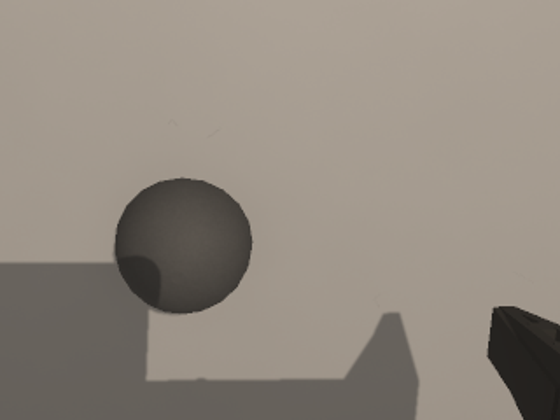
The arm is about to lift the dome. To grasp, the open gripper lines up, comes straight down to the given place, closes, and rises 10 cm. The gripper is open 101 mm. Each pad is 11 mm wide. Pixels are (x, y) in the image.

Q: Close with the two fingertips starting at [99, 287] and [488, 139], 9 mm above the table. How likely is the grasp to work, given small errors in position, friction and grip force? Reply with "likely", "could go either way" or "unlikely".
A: could go either way
